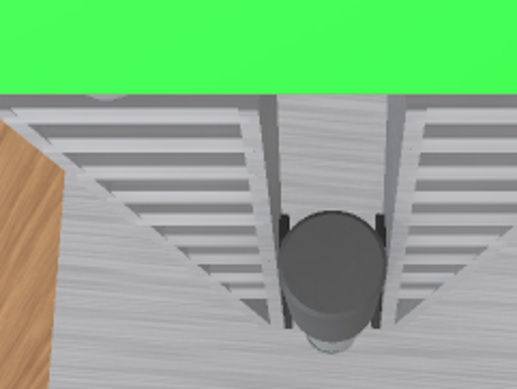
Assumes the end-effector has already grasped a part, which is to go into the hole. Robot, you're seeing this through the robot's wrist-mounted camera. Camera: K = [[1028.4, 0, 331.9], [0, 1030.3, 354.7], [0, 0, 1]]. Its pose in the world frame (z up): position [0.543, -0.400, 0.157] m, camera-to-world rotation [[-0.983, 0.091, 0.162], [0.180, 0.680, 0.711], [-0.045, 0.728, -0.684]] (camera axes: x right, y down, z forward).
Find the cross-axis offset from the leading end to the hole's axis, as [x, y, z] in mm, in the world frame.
[0.0, 0.0, 0.0]

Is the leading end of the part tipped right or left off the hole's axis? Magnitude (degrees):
right, 1.0°

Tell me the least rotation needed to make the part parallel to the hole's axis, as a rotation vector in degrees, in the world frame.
[-5, 0, -1]

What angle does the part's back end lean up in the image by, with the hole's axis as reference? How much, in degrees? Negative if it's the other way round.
4.7

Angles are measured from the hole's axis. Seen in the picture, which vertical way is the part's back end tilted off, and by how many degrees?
Up, 4.7°

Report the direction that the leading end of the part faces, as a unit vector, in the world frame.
[0.17, 0.76, -0.62]
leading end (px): (332, 325)
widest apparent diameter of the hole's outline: 51 px
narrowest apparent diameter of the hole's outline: 51 px
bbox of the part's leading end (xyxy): [306, 300, 358, 351]
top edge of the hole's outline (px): (331, 301)
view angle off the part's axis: 6.2°
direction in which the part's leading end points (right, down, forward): [0.00, 0.08, 1.00]
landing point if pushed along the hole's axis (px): (331, 327)
